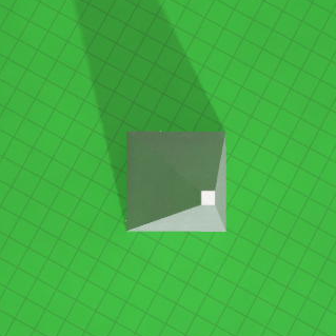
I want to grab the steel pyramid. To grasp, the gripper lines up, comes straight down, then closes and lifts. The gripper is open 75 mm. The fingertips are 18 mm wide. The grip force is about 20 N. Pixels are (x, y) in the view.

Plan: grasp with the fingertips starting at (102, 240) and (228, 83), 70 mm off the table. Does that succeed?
No.
